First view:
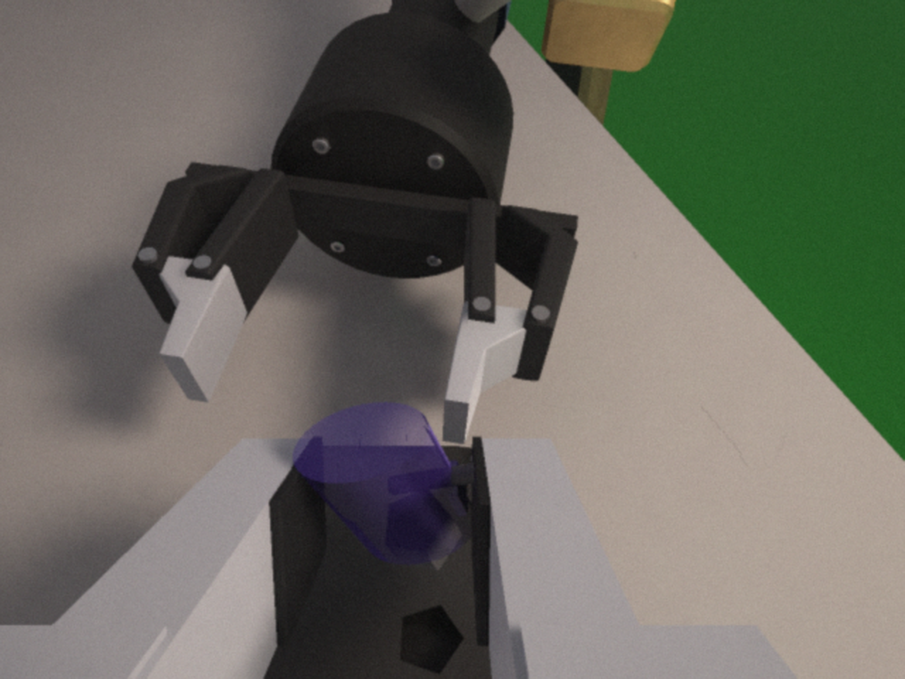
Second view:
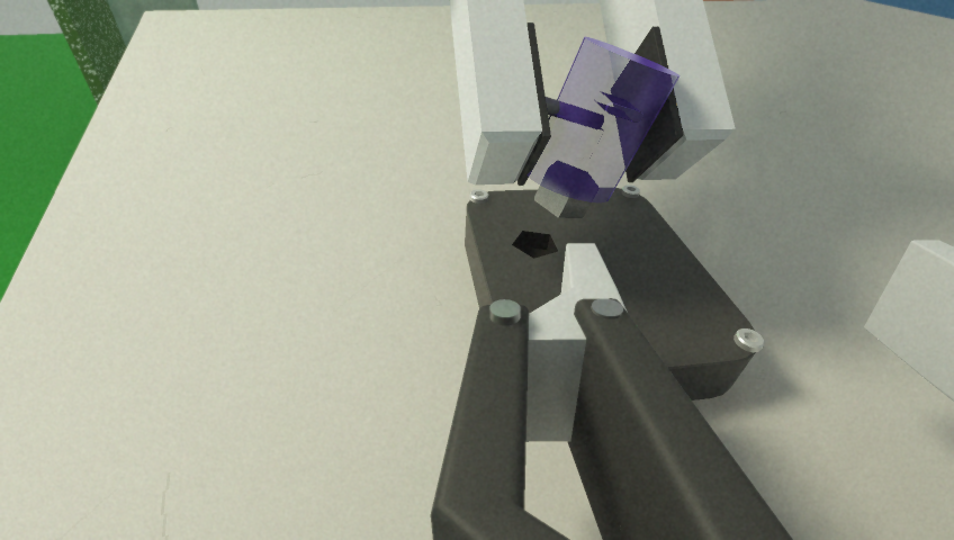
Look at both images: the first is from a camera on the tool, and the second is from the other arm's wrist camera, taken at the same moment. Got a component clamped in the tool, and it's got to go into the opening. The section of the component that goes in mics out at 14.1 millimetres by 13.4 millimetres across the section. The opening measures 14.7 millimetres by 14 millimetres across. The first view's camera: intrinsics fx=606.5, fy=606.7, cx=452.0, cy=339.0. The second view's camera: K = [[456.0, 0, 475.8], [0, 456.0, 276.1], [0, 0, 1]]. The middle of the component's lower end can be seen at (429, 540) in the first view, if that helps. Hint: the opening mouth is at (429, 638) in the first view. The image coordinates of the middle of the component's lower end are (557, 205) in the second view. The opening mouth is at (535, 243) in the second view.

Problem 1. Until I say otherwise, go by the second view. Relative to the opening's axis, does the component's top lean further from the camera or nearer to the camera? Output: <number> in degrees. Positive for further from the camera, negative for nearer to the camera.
7
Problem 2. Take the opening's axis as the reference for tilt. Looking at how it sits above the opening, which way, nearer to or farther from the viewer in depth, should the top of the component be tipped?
Toward the viewer
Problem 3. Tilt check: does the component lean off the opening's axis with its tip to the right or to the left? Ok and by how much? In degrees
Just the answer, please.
Left, 14°
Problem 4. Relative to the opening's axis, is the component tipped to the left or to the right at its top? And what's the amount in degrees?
Right, 14°
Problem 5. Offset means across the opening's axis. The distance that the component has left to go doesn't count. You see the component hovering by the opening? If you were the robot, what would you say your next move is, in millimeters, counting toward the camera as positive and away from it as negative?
-11.4 mm
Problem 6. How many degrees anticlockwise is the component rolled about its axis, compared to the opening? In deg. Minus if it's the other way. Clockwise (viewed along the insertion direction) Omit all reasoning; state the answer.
0
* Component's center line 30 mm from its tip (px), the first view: (377, 467)
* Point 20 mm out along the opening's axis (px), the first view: (426, 602)
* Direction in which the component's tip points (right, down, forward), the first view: [0.28, 0.66, 0.70]
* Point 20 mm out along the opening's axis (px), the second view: (545, 187)
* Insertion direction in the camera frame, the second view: [-0.06, 0.76, 0.65]
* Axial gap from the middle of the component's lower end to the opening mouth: 21.6 mm
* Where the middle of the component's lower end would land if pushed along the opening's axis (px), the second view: (545, 268)
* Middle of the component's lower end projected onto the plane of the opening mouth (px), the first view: (431, 583)
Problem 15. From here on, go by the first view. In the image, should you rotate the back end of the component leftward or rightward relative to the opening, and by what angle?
Rightward, 16°
